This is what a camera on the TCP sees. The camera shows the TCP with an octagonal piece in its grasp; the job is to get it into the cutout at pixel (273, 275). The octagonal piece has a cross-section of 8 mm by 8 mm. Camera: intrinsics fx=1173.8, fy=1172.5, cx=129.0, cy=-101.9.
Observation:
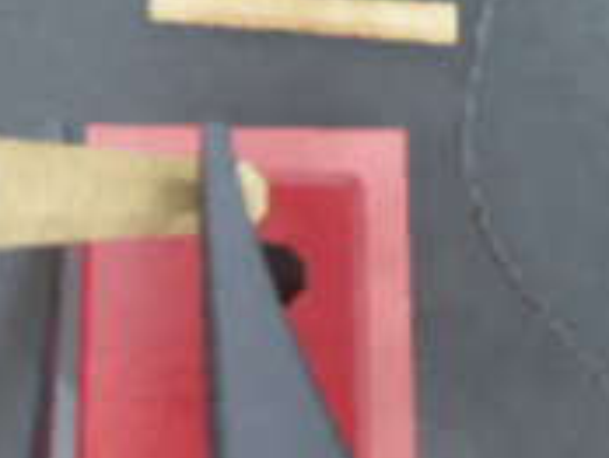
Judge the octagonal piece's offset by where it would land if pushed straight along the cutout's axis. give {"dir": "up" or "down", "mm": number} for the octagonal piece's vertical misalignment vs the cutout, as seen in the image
{"dir": "up", "mm": 11}
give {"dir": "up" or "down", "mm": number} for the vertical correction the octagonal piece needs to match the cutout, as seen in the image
{"dir": "down", "mm": 11}
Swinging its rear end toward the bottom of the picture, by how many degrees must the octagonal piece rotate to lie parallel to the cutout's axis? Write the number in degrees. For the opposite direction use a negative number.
1
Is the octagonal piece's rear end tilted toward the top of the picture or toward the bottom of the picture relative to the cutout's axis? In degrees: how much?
1° up
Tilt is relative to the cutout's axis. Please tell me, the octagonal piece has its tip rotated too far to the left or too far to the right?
Too far to the right.
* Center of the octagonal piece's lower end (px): (235, 196)
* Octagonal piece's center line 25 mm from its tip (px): (160, 194)
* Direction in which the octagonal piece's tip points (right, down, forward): [0.40, 0.23, 0.89]
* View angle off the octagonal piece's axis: 18°
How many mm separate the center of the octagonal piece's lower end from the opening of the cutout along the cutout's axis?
Hard to tell when looking along the axis: probably 2 to 20 mm. A side view would settle it.
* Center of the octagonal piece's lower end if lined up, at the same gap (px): (266, 285)
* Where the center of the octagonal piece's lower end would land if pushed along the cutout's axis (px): (245, 194)
